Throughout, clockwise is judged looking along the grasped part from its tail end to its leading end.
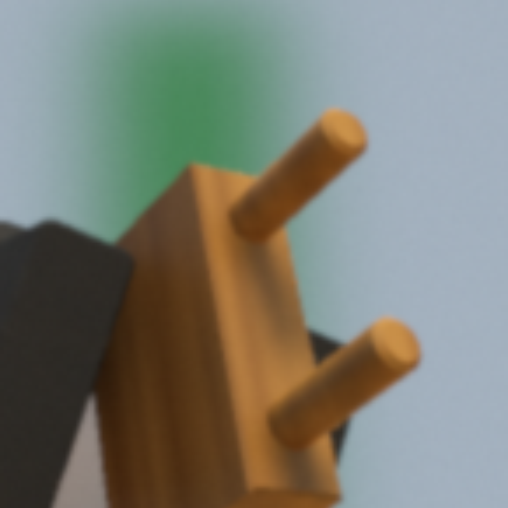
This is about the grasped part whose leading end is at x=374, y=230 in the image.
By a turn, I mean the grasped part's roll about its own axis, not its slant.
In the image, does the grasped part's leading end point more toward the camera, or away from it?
Toward

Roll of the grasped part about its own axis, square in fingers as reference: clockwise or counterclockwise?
Clockwise

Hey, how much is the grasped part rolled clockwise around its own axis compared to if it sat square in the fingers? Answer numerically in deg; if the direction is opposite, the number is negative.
17
